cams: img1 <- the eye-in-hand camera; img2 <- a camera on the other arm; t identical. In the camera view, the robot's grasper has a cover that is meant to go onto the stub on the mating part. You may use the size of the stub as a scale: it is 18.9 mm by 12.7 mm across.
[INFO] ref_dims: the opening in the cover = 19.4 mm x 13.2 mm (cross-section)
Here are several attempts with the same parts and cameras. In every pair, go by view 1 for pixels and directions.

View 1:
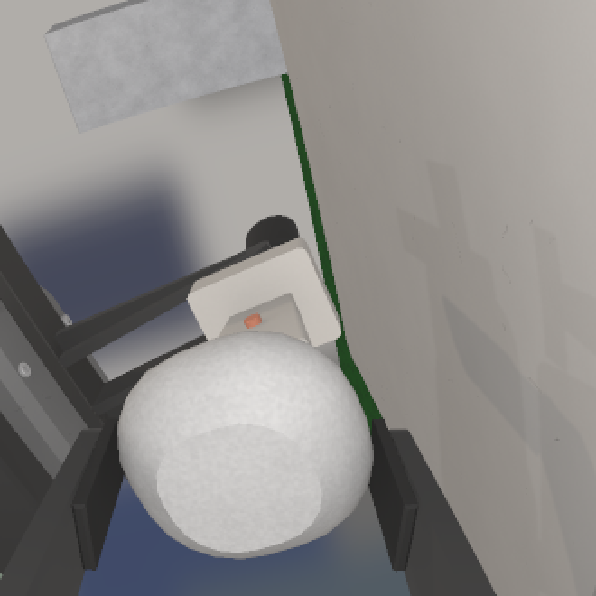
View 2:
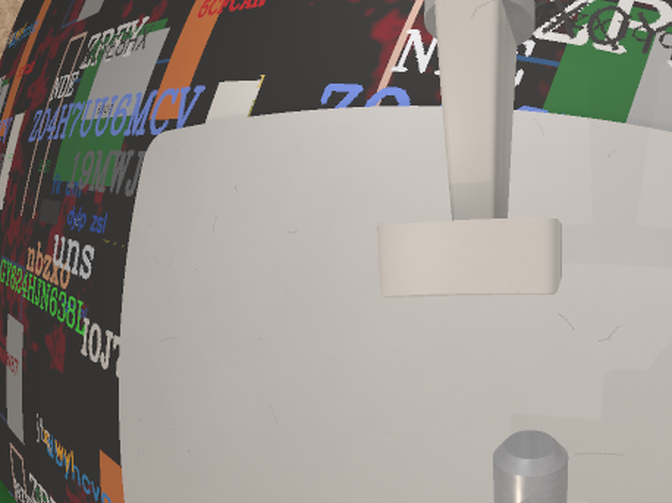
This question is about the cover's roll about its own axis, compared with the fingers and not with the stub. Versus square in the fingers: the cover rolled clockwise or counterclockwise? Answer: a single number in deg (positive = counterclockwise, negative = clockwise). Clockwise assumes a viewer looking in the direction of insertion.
+25
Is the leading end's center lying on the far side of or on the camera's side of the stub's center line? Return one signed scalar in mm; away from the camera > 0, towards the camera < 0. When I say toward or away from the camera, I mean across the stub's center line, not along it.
-6.4
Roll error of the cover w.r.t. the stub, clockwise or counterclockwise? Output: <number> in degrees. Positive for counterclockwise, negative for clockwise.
-5
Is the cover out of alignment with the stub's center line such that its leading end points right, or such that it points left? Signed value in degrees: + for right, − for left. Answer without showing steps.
+4
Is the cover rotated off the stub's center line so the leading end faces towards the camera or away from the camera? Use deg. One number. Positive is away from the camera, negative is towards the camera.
-2
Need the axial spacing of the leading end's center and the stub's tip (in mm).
26.1 mm

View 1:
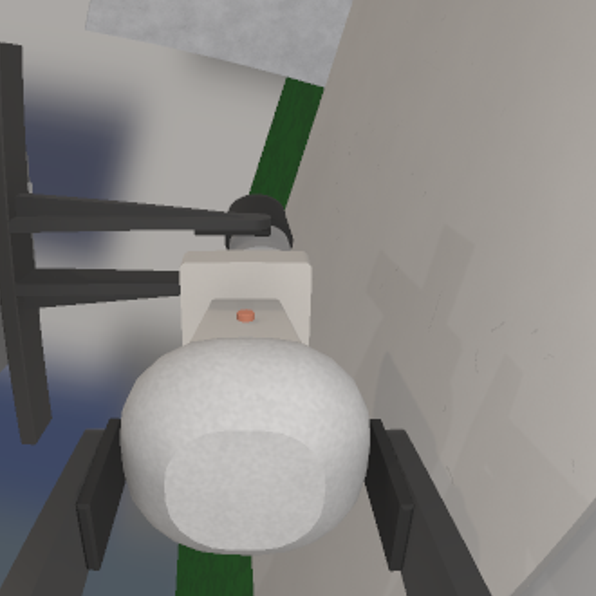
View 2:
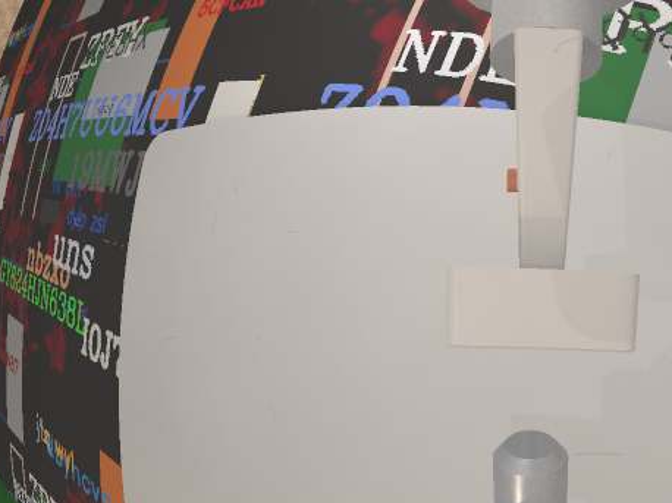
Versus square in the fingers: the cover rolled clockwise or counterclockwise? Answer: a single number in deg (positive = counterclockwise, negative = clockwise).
0
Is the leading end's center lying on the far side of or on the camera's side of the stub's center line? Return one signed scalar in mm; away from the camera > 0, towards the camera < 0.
+1.0
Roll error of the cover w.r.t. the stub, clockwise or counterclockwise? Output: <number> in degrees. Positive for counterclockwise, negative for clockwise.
0
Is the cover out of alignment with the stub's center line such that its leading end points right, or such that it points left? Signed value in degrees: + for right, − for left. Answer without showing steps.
0
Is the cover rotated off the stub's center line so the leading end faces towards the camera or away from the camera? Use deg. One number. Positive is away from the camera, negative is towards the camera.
-2
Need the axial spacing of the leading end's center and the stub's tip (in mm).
18.6 mm

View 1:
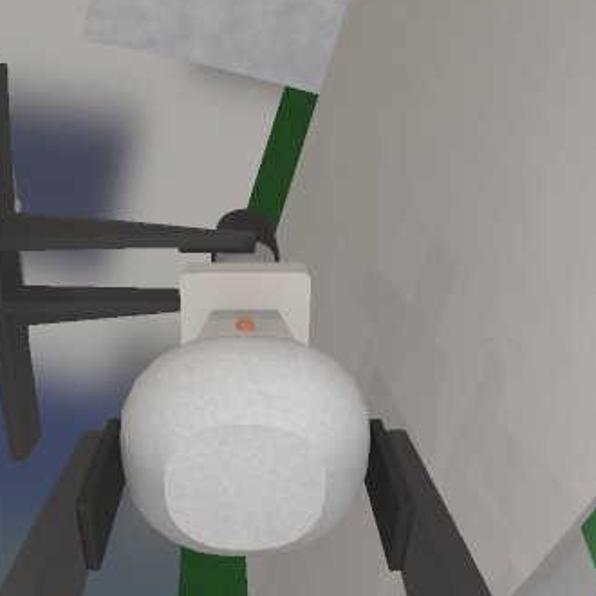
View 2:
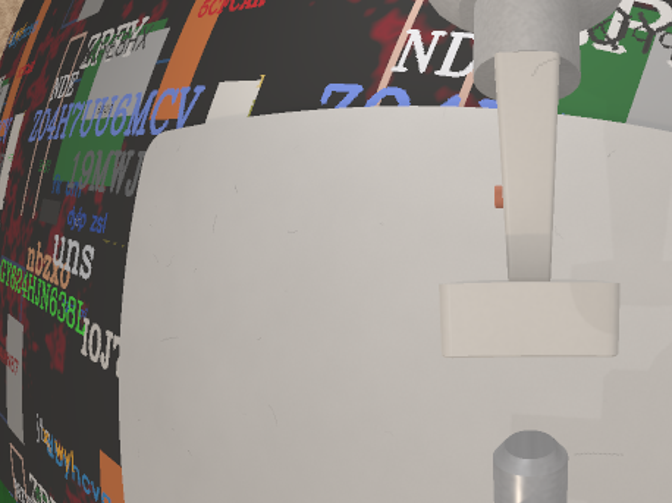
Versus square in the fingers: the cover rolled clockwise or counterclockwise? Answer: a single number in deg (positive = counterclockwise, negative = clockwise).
0
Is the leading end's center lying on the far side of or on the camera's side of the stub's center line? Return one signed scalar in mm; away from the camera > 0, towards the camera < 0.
0.0
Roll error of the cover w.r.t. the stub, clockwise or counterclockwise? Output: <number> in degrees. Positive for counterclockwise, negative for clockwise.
0
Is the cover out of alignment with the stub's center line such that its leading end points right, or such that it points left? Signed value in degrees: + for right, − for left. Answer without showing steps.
0
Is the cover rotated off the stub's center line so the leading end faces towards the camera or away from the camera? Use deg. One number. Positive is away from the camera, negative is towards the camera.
0
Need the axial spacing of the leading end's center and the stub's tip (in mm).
16.9 mm

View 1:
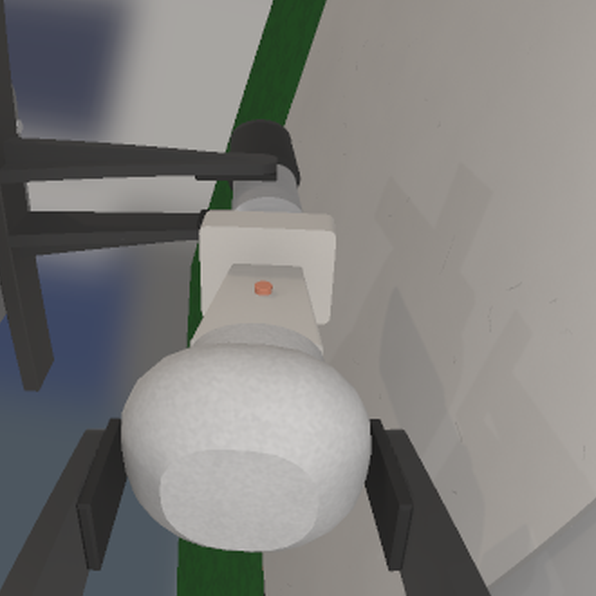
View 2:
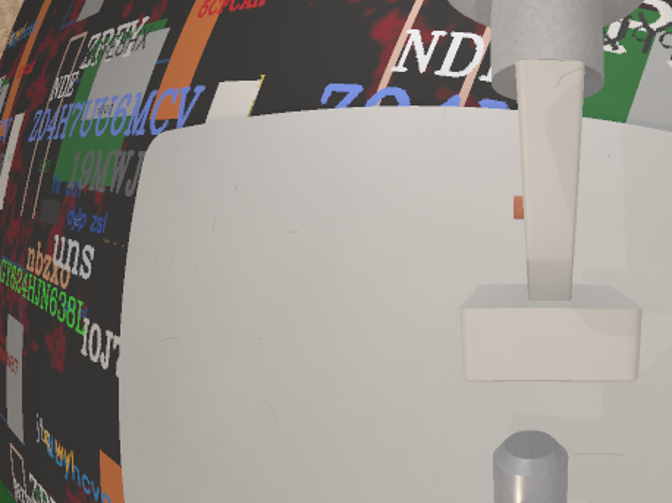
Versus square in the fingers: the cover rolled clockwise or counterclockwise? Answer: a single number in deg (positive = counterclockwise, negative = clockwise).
0
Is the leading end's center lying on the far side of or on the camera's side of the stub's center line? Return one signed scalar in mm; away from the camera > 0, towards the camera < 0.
+2.8
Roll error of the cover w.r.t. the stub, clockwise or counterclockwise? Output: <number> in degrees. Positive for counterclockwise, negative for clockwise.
0
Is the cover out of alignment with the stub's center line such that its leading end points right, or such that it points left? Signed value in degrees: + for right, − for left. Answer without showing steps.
+5
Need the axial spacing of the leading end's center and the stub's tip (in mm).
14.9 mm
